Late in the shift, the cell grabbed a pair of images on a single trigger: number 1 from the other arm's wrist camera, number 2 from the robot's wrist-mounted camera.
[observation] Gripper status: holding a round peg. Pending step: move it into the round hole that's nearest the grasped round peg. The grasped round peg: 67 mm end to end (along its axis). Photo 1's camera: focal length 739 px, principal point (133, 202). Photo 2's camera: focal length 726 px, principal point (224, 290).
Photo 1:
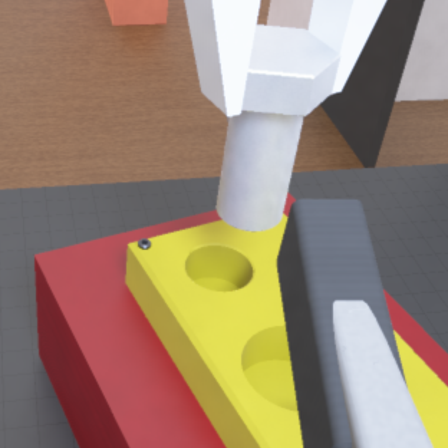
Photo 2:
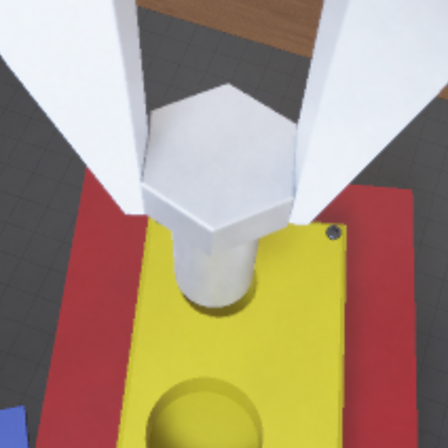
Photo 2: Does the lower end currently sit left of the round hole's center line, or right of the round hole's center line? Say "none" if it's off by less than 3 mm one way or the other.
none

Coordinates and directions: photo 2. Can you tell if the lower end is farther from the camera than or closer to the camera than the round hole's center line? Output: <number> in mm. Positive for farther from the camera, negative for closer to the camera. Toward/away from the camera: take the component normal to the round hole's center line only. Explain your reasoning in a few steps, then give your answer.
Photo 2: lower end at (214, 272), round hole at (218, 279)
Photo 1: lower end at (248, 213), round hole at (219, 266)
Let g be the gap along the axis, d the offset away from photo 2's camera, and s the offset to the right in photo 2
s ≈ -1.8 mm
In photo 2 it looks 2.2 mm out along the axis: 0.4 g + 0.92 d + 0.01 s = 2.2
In photo 1 it looks 21.6 mm out along the axis: 0.75 g + 0.53 d + 0.4 s = 21.6
Solving: g = 40.5 mm, d = -15.2 mm
Final answer: -15.2
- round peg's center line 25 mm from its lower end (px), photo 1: (258, 157)
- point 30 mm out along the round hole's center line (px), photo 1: (227, 211)
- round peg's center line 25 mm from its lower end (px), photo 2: (216, 236)
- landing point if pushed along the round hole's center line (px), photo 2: (211, 317)
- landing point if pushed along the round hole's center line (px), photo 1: (234, 291)

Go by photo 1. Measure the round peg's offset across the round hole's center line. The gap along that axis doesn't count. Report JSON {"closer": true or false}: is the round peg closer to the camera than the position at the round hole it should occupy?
{"closer": true}
